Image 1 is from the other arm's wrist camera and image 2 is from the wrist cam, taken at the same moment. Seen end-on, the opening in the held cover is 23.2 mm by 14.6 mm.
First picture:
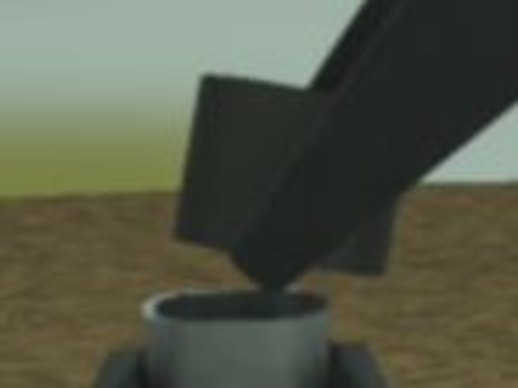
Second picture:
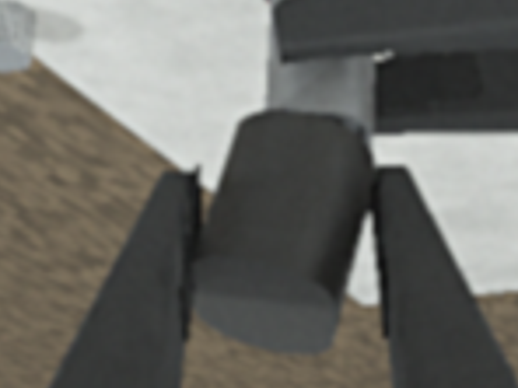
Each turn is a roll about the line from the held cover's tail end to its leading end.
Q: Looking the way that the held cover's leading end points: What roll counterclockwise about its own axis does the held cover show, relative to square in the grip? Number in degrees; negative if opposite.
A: -2
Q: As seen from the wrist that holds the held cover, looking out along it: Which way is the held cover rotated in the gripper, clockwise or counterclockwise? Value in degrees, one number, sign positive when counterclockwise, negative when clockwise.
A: -2
